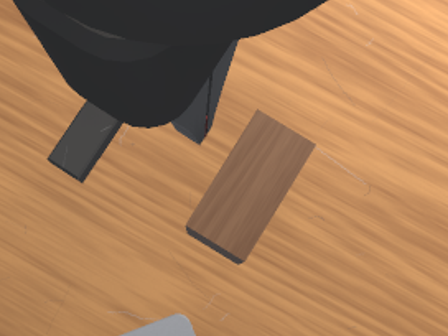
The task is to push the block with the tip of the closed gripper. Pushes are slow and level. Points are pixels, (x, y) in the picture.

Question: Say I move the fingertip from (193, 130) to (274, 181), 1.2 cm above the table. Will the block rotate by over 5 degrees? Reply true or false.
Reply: true
